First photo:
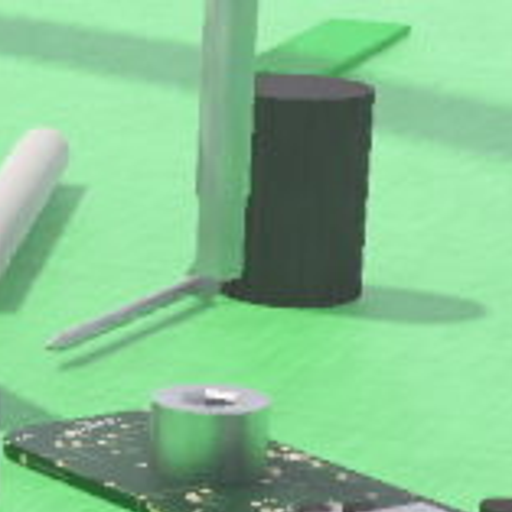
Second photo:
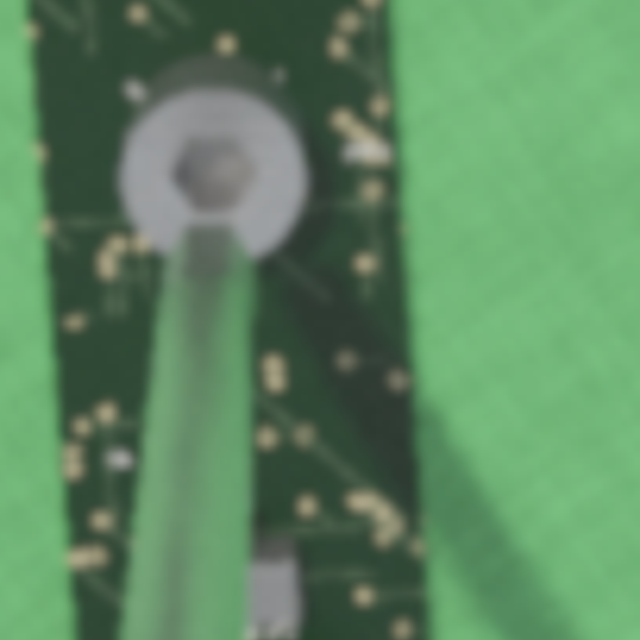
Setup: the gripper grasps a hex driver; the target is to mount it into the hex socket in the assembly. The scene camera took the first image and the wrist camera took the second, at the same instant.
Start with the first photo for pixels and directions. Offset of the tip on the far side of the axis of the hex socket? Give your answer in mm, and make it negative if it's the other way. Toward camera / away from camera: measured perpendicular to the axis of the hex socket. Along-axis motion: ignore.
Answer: 0
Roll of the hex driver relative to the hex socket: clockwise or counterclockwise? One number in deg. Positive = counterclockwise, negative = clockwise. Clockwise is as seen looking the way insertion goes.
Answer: -3.9
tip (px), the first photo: [217, 275]
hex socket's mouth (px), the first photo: [210, 398]
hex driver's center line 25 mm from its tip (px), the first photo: [228, 70]
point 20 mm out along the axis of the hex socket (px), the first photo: [218, 240]
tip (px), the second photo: [209, 257]
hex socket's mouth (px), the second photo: [213, 178]
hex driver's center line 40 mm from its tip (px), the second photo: [190, 556]
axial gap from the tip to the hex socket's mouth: 16 mm
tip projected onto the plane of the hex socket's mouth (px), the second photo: [214, 178]
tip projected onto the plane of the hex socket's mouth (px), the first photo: [211, 398]
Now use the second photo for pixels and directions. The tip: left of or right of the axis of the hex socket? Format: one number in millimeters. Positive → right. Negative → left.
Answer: 0
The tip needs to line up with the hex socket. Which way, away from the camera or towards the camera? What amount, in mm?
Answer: 0 mm
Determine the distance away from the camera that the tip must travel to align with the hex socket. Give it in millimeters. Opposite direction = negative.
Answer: 0
